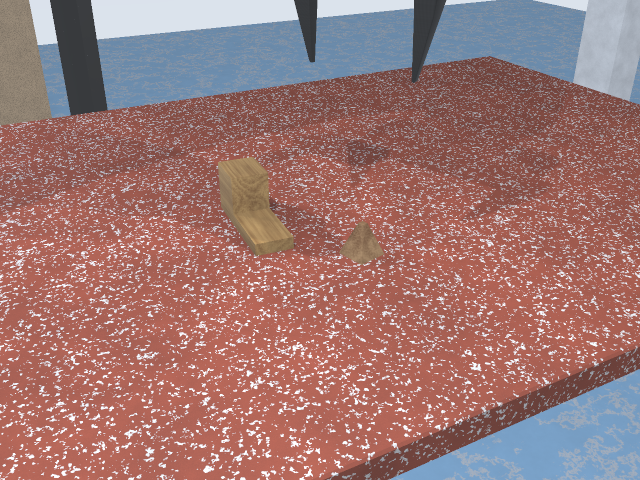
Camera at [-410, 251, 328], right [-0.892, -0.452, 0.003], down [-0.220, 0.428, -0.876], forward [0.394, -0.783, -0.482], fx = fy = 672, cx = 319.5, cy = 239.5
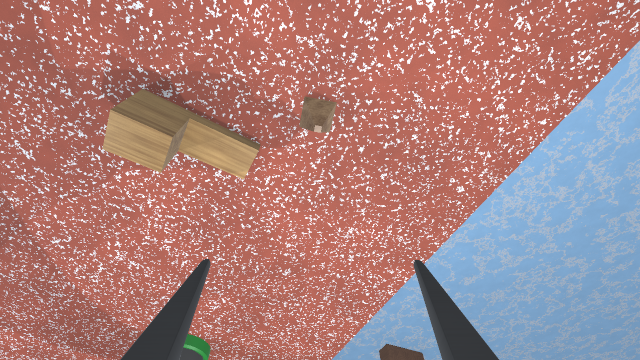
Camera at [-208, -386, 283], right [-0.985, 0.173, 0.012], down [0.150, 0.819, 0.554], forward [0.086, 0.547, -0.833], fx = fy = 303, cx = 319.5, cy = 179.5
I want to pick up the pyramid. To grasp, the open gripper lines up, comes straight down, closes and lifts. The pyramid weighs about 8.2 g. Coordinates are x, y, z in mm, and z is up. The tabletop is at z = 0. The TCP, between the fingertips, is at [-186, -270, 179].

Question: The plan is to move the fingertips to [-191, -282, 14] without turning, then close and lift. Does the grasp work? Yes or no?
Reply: Yes
